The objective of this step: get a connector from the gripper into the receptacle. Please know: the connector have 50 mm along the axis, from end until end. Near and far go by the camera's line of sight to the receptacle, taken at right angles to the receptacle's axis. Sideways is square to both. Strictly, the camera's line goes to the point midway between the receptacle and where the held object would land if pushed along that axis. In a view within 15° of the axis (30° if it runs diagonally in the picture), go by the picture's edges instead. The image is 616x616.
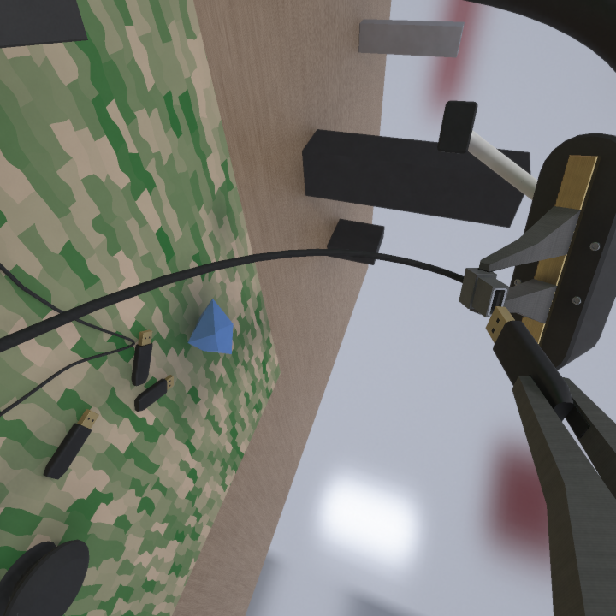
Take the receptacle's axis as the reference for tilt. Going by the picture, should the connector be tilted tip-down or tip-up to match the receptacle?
tip-down
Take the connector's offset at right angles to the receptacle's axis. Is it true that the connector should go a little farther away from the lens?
Yes
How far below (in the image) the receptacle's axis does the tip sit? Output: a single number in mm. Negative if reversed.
+6
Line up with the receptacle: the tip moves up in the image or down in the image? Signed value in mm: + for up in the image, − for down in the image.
+6
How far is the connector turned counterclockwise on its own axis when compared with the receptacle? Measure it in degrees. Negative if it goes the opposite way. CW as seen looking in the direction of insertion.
-3
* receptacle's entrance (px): [497, 302]
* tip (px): [495, 317]
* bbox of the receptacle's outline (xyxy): [489, 290, 505, 314]
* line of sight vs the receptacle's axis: 39°
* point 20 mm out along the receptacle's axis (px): [523, 321]
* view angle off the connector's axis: 45°
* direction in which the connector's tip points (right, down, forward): [0.01, -0.58, 0.82]
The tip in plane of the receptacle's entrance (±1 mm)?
no
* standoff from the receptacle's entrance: 16 mm
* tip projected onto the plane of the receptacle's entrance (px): [476, 303]
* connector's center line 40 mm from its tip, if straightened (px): [562, 370]
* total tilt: 14°
